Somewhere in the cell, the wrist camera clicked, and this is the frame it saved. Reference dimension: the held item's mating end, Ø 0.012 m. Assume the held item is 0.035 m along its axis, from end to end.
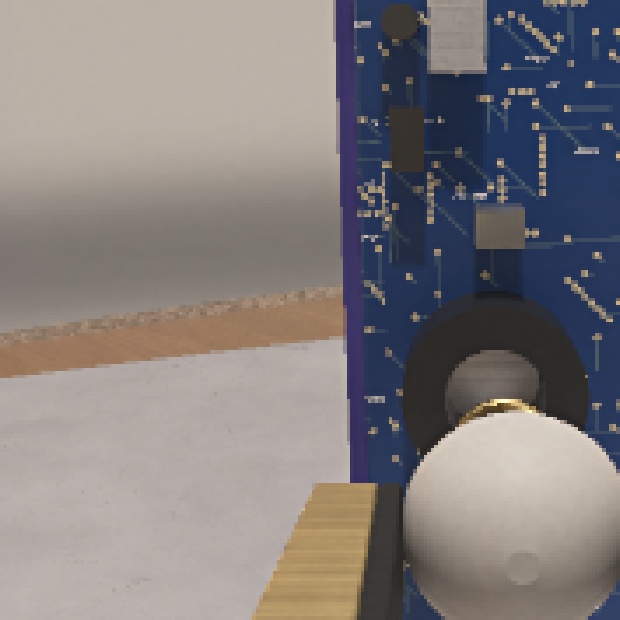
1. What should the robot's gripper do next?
It's lined up and straight, so slide it straight in.
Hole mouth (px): [495, 400]
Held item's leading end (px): [504, 450]
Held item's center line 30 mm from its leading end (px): [519, 546]
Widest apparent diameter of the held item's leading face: 107 px
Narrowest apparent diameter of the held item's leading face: 102 px
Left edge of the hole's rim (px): [444, 399]
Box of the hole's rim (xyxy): [445, 350, 546, 448]
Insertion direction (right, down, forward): [0.02, -0.25, 0.97]
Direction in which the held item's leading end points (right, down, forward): [0.02, -0.25, 0.97]
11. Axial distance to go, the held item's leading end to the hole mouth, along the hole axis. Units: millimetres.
Unclear when looking along the axis: probably 21 to 38 mm. A side view would help.
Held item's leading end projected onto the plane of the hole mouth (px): [495, 397]
